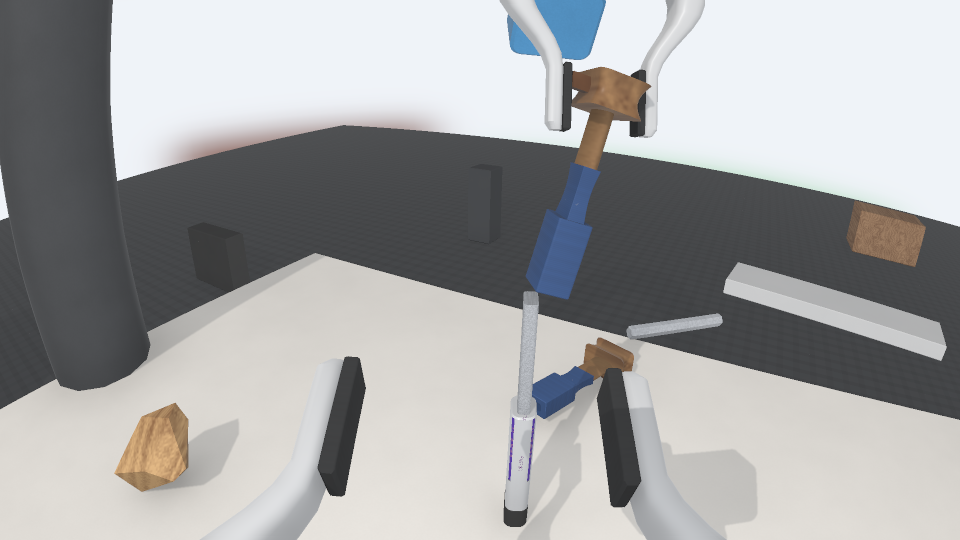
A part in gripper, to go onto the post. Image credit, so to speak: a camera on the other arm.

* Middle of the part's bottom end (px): (546,288)

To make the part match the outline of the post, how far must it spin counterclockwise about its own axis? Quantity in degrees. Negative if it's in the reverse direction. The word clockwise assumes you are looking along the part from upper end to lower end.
-9
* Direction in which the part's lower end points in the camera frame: [-0.28, 0.93, 0.24]

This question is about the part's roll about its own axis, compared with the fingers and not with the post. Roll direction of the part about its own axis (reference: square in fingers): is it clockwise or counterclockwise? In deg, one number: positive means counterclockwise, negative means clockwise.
4
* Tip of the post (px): (531,298)

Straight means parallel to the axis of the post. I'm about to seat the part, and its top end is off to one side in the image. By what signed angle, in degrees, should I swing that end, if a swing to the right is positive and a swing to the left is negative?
-14°

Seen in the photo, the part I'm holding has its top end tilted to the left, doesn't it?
No
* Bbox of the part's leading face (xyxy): [524, 276, 568, 300]

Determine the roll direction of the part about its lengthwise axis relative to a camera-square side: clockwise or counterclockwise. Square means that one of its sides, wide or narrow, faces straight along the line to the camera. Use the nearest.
Counterclockwise
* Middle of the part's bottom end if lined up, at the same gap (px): (531,287)
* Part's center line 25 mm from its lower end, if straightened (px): (551,208)
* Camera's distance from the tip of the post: 16.2 cm
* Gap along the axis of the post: 0.35 cm

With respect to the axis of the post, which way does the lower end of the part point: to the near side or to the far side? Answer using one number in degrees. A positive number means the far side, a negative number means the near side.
-11
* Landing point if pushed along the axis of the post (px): (545,298)
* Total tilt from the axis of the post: 18°
